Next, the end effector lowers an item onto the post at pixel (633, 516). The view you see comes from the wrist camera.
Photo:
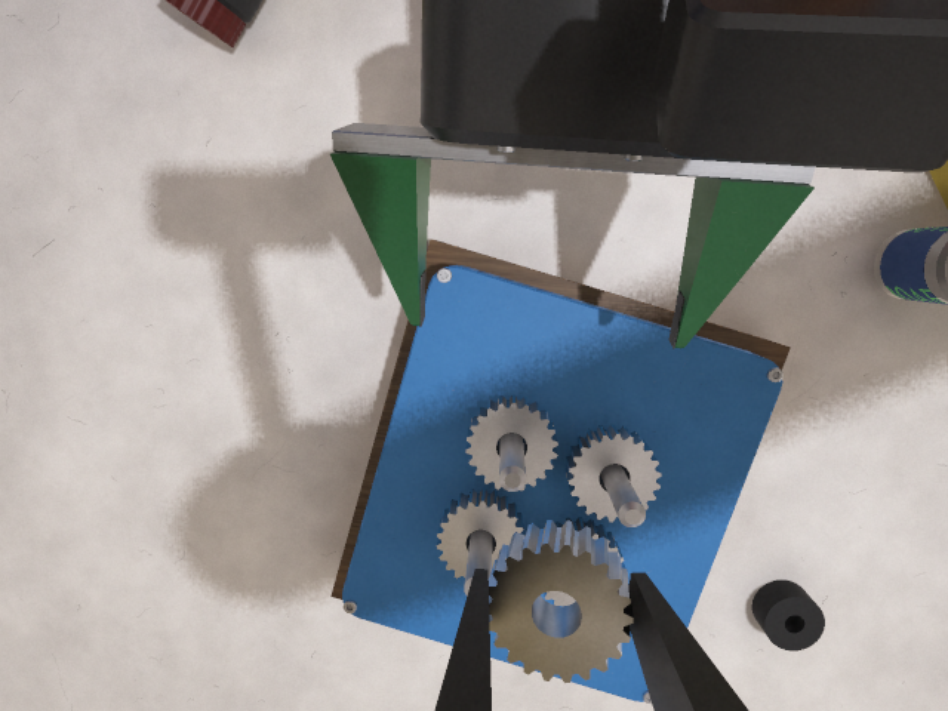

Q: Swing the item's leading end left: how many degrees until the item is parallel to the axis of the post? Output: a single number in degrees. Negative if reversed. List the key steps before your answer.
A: Leading end at (559, 584)
10 mm back along its center line: (557, 603)
If it were straight, that would be at (562, 604)
The difference has a component of 4.7 px left
At about 3.79 px/mm, that's 4.7 / 3.79 = 1.2 mm
Its tail end leans asin(1.2 / 10) = 7° that way, so its leading end points right
Answer: 7

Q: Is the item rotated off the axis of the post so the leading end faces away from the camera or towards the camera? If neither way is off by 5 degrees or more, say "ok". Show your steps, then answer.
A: Leading end at (559, 584)
10 mm back along its center line: (557, 603)
If it were straight, that would be at (562, 604)
The difference has a component of 2.0 px towards the camera
At about 3.54 px/mm, that's 2.0 / 3.54 = 0.6 mm
Its tail end leans asin(0.6 / 10) = 3° that way, so its leading end points away from the camera
Answer: ok

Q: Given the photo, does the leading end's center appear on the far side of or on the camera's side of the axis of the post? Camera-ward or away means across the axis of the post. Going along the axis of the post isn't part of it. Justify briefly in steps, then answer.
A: Leading end at (559, 584), post at (633, 516)
Gap along the axis ≈ 49.0 mm
Pushed straight on, it lands at (548, 512)
Its miss has a component of 27.6 px towards the camera
Scale that way ≈ 2.68 px/mm
Offset = 27.6 / 2.68 = 10.3 mm
Answer: camera's side
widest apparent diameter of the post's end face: 17 px
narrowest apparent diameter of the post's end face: 15 px
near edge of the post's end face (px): (630, 509)
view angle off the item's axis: 28 degrees
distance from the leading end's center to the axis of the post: 30.0 mm
